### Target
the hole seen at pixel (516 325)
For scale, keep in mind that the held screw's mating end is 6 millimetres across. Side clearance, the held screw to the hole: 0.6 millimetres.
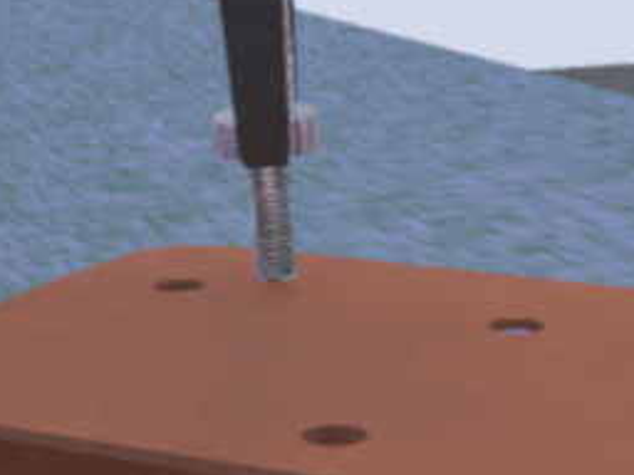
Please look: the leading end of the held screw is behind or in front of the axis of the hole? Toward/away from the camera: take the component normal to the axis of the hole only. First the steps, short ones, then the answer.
Tip at (277, 275), hole at (516, 325)
Gap along the axis ≈ 1.6 mm
Pushed straight in, it lands at (277, 287)
Its miss has a component of 39.1 px away from the viewer
Scale that way ≈ 1.88 px/mm
Offset = 39.1 / 1.88 = 20.8 mm
Final answer: Behind
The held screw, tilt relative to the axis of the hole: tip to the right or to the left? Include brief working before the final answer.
Tip at (277, 275)
10 mm back along its center line: (271, 205)
If it were straight, that would be at (275, 204)
The difference has a component of 4.3 px to the left
At about 7.35 px/mm, that's 4.3 / 7.35 = 0.6 mm
Its upper end leans asin(0.6 / 10) = 3° that way, so its tip points to the right
Final answer: Right
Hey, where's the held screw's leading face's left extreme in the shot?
(255, 277)
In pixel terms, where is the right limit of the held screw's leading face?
(298, 274)
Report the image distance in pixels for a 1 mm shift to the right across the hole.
7.9
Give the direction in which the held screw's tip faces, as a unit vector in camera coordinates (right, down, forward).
[0.08, 0.98, 0.19]
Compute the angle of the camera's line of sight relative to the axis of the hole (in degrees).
75
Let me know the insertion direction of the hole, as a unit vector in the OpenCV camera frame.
[0.01, 0.99, 0.13]
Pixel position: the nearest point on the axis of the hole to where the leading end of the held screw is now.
(516, 313)
